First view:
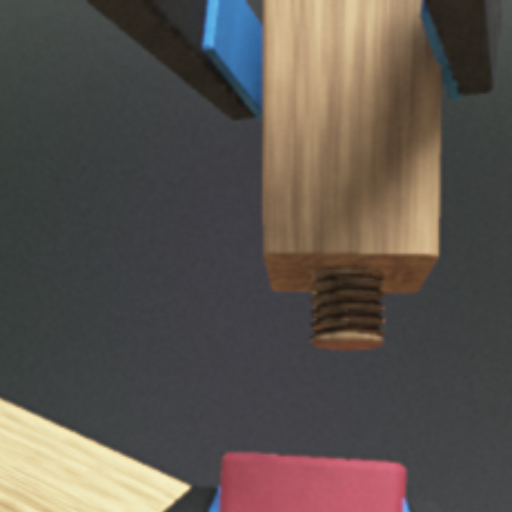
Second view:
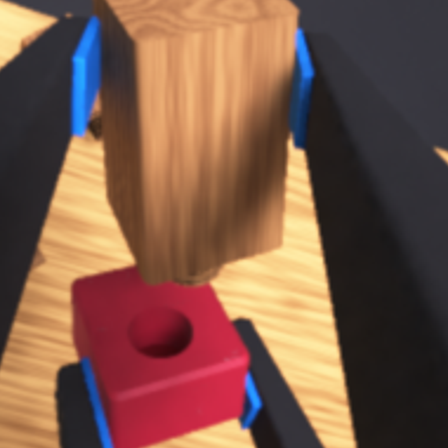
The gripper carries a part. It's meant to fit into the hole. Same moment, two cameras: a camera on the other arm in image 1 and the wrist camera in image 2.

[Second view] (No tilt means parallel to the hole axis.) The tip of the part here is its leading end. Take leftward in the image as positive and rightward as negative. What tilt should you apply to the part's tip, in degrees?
3°
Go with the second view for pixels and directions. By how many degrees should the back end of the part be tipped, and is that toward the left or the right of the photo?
3°, toward the right.
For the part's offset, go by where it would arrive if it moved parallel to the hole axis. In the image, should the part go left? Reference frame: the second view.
Yes
